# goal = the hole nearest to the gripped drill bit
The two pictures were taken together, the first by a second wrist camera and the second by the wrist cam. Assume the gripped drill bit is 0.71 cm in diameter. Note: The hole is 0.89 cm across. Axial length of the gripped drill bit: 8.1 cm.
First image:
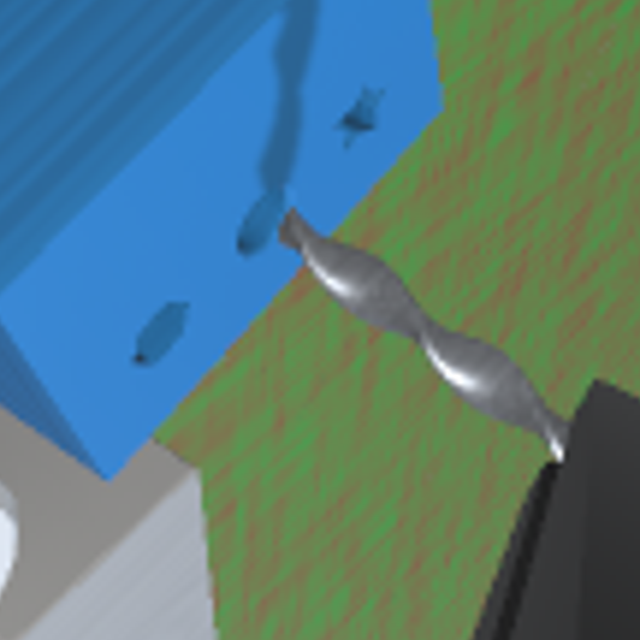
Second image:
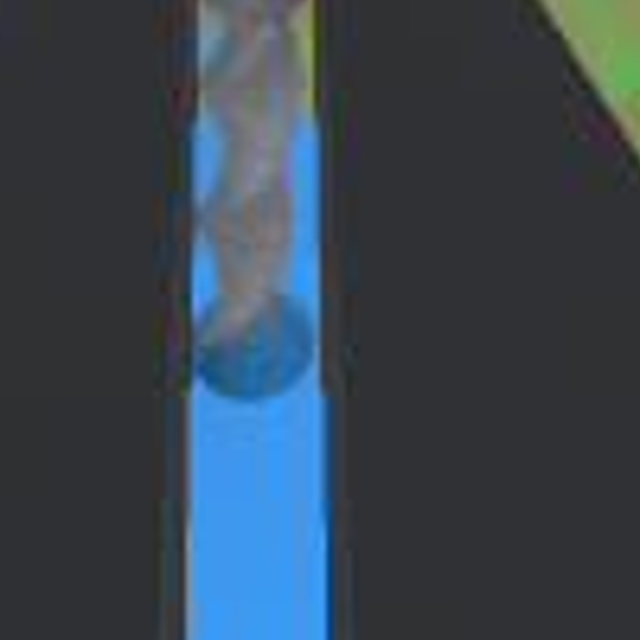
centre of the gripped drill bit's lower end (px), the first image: (287, 226)
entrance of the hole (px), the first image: (265, 220)
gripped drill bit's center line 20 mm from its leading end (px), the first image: (420, 328)
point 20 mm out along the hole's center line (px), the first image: (402, 308)
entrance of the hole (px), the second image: (249, 339)
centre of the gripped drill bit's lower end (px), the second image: (237, 316)
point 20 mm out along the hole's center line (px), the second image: (227, 212)
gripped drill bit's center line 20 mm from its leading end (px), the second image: (243, 179)
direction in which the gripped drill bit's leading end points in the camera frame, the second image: [-0.03, 0.65, 0.76]
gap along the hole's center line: 2.7 mm
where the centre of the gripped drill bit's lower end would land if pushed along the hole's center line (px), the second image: (240, 333)
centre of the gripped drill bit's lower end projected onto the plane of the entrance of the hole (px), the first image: (269, 214)
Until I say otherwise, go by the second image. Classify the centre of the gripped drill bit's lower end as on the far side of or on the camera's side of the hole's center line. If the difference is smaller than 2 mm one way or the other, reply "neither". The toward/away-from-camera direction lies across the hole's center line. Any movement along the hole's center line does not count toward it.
neither
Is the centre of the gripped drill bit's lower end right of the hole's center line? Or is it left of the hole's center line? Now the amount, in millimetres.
0.6 mm left
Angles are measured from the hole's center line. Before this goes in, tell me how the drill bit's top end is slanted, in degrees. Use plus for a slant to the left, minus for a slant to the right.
-6°
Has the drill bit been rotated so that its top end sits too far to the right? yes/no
yes
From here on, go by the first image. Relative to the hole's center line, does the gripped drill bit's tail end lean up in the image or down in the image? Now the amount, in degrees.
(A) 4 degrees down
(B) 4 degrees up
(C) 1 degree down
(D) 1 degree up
A
